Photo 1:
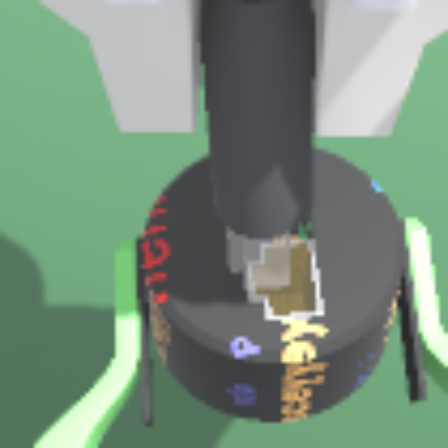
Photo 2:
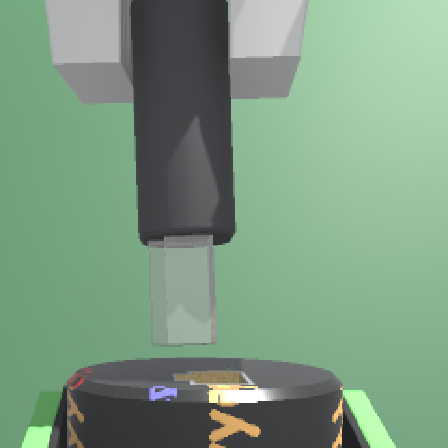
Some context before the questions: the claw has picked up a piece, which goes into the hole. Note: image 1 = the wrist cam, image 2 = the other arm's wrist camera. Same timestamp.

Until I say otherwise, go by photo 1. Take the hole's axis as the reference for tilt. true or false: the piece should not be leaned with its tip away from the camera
false
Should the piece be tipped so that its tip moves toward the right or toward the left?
Its tip should move toward the left.
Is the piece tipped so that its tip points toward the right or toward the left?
Its tip points toward the right.
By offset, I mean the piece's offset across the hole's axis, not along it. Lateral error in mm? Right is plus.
-4.0 mm
